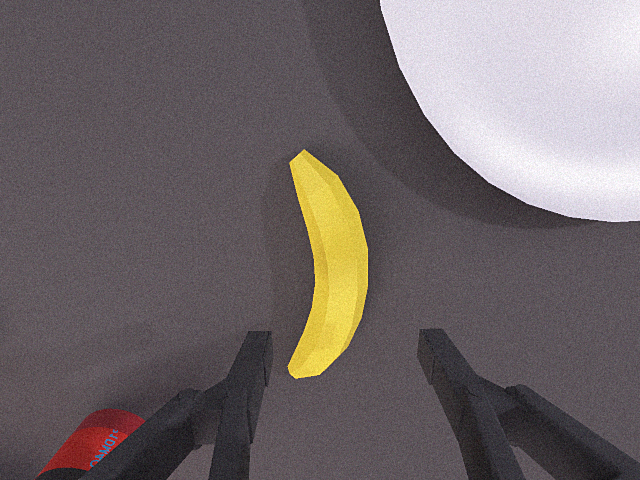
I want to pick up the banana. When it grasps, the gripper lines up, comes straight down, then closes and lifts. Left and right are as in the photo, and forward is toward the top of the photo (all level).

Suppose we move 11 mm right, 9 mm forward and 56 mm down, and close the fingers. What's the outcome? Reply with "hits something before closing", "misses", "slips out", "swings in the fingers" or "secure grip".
secure grip
